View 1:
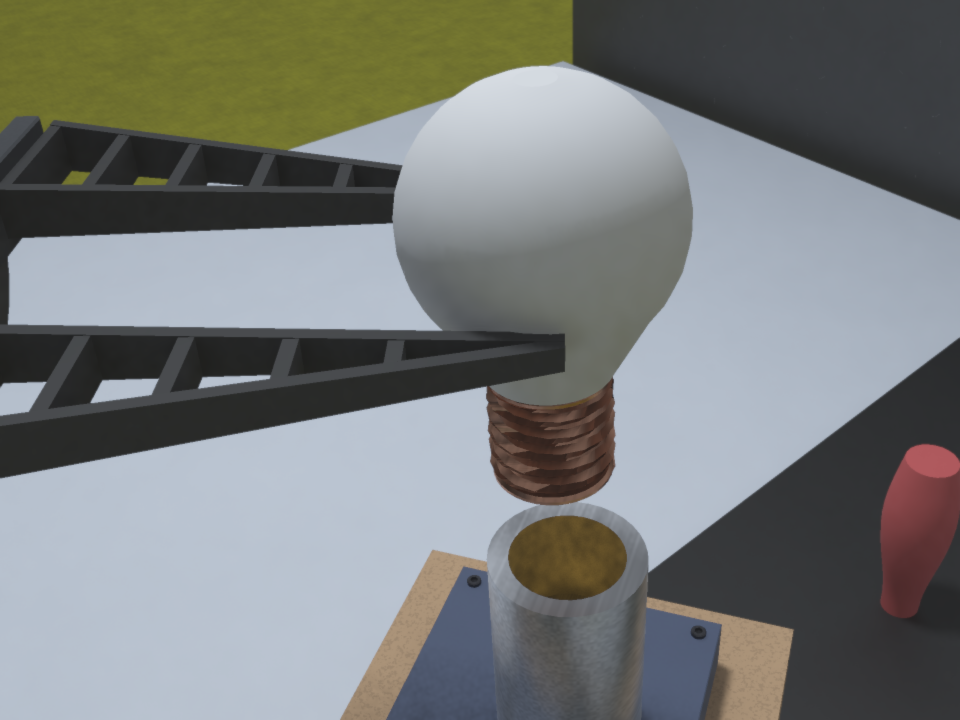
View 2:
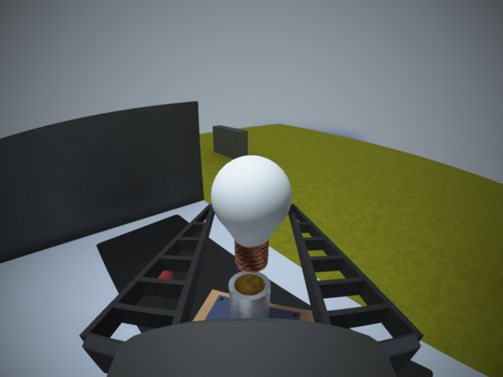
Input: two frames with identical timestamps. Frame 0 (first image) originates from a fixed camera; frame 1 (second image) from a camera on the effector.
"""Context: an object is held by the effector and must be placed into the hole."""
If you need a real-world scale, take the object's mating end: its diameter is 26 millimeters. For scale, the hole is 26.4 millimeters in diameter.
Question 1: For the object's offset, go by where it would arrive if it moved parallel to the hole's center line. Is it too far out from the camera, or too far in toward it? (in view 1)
Too far in toward the camera, 1.7 mm.
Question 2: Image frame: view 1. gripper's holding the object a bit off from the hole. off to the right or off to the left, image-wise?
to the left
